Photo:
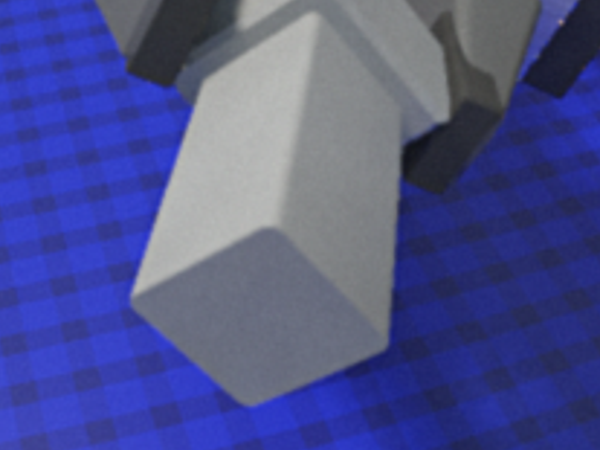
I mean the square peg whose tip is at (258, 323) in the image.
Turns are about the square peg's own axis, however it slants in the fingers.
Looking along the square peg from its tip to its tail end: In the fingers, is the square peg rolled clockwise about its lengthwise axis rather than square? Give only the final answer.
yes

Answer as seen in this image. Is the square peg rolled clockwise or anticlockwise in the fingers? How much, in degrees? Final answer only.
clockwise, 25 degrees

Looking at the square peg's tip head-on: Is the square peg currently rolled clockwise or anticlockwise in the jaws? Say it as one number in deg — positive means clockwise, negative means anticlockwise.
25

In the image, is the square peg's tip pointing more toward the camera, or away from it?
toward

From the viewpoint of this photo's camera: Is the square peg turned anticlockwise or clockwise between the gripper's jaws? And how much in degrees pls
clockwise, 25 degrees
